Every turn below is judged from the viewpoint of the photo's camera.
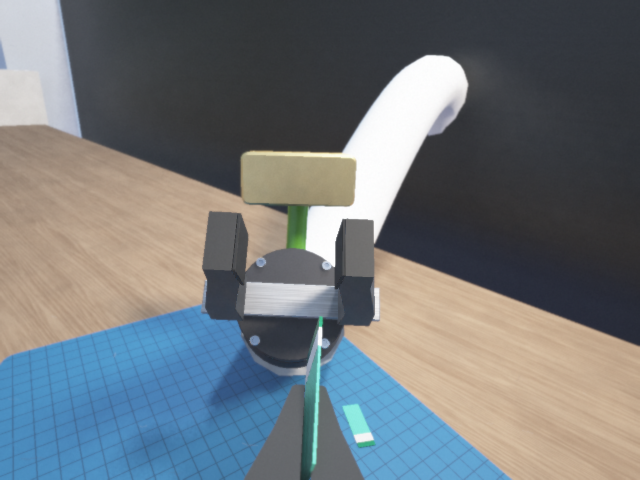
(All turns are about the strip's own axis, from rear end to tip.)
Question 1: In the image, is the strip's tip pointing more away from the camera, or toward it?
Away

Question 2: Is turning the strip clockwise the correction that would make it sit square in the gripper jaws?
No
